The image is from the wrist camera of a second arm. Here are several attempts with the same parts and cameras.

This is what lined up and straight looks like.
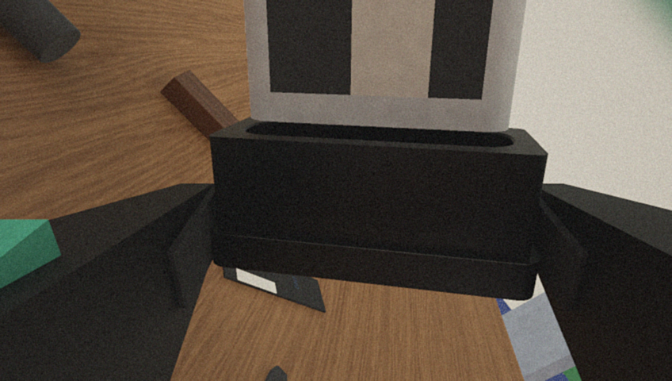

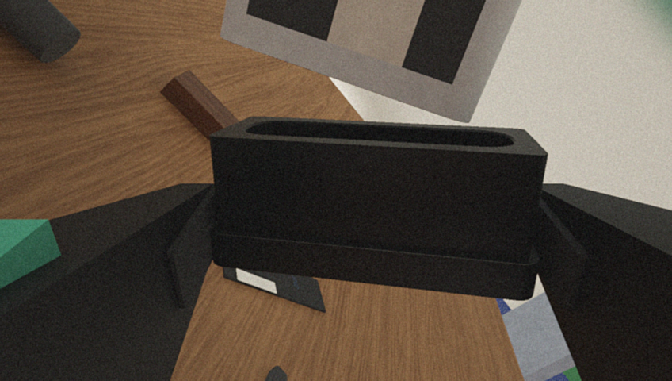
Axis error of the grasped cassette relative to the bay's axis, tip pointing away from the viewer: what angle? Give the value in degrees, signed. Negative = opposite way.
+3
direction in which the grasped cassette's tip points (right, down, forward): [-0.29, 0.88, 0.38]
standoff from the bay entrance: 9 mm

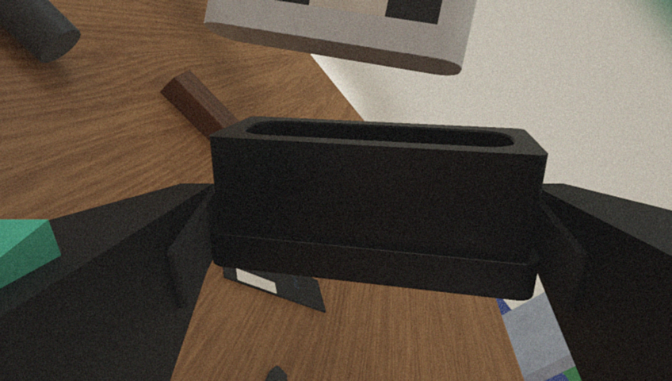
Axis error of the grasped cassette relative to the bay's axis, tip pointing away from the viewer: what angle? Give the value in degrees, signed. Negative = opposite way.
-16
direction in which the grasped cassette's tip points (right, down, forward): [-0.20, 0.98, 0.07]
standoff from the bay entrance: 14 mm

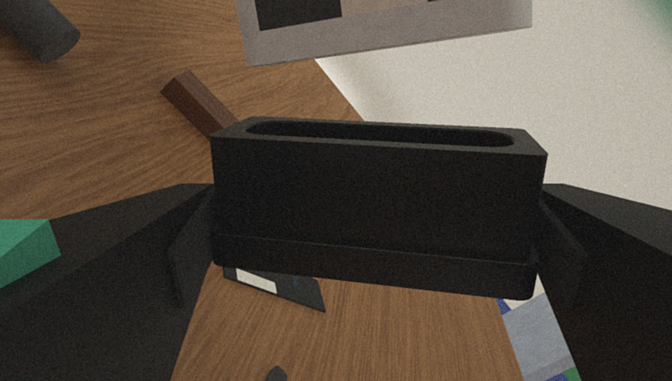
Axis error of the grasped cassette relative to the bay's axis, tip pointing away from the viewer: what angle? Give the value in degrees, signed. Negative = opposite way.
-3
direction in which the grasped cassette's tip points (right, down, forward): [0.13, 0.95, 0.28]
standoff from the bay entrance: 14 mm

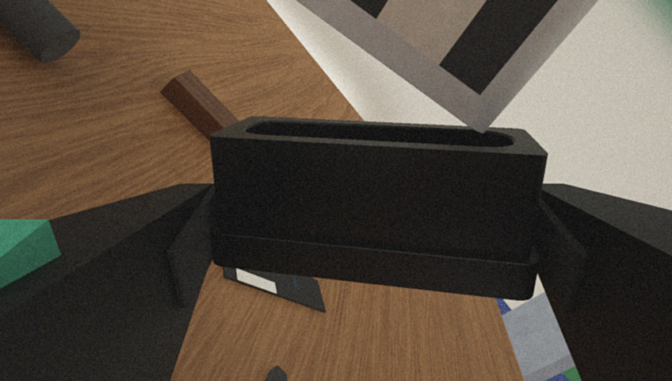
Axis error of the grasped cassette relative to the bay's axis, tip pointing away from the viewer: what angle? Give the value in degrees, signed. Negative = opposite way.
+10
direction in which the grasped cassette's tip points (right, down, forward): [-0.53, 0.72, 0.46]
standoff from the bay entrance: 13 mm

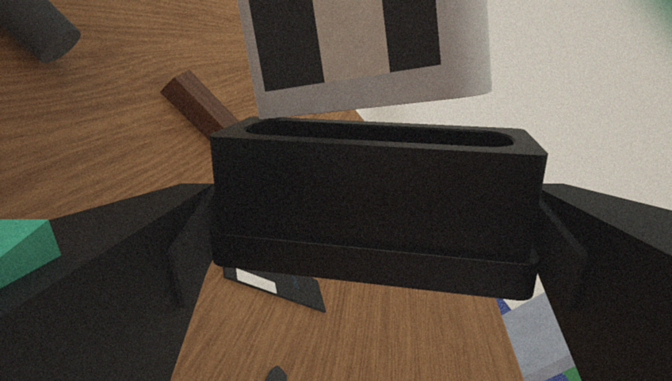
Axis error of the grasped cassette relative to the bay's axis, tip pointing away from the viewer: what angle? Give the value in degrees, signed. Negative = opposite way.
-5
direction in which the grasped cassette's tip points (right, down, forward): [0.14, 0.96, 0.24]
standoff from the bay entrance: 4 mm

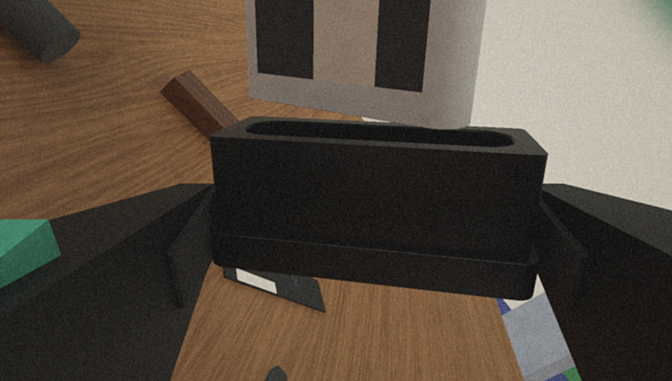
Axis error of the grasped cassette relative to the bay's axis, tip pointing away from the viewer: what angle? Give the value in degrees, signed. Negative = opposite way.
+1
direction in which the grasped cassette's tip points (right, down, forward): [-0.03, 0.93, 0.35]
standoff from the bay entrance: 4 mm

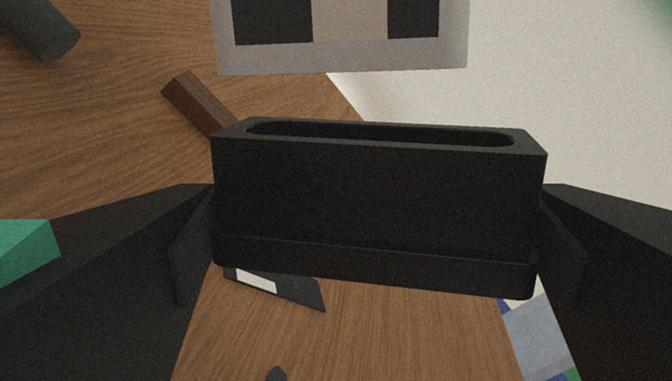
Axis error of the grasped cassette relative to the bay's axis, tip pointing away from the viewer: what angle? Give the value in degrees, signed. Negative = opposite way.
-2
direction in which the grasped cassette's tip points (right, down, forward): [0.04, 0.95, 0.31]
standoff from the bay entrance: 10 mm
